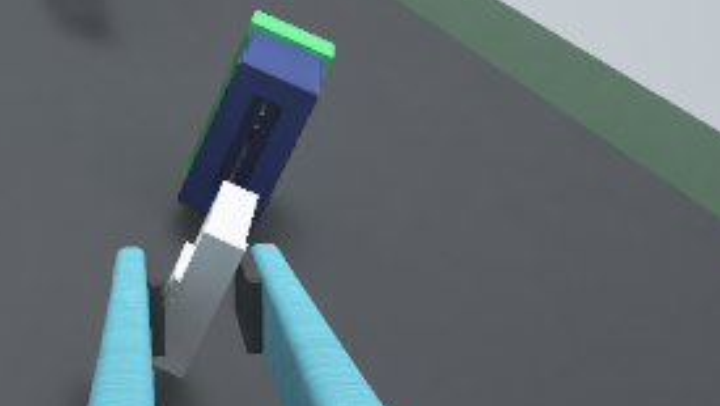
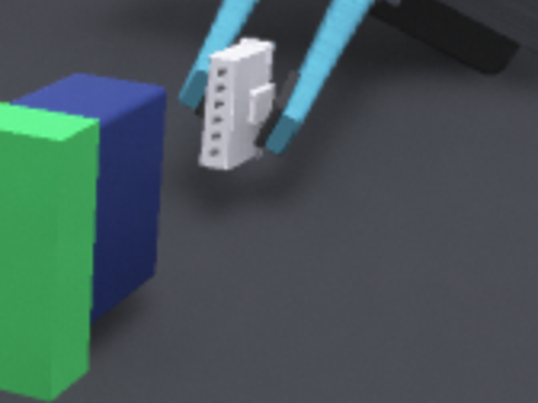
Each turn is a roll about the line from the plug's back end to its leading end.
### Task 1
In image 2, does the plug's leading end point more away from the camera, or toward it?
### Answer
Toward
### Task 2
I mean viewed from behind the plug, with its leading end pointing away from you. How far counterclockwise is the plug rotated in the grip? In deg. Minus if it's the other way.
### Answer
-23.0
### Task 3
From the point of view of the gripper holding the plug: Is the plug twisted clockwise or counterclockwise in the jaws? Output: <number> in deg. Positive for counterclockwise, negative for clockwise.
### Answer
-23.0
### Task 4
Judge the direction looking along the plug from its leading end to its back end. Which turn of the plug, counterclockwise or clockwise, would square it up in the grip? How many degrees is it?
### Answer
Clockwise, 23.0°
